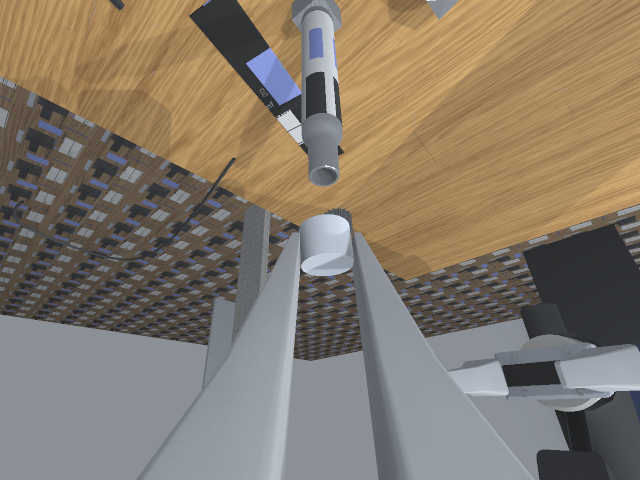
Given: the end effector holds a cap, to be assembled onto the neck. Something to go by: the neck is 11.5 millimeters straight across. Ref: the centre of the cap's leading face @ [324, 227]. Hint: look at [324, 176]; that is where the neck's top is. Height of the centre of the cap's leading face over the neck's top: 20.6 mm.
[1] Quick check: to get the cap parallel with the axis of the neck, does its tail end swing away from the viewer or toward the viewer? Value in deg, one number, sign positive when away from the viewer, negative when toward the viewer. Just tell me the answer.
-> 0

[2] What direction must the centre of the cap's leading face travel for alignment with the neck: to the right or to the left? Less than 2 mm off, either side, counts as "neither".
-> neither

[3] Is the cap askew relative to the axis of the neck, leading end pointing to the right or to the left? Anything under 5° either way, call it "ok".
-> ok

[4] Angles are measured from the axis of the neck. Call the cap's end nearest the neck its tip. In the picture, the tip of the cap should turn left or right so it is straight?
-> right

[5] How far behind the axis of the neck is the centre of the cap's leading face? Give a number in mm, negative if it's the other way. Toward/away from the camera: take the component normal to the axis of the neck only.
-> 2.2
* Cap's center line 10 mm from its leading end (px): [326, 253]
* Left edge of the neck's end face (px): [308, 177]
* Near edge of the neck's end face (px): [323, 166]
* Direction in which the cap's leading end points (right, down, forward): [-0.08, -0.86, 0.50]
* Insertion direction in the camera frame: [-0.03, -0.87, 0.50]
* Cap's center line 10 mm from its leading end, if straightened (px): [325, 253]
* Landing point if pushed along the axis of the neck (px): [322, 181]
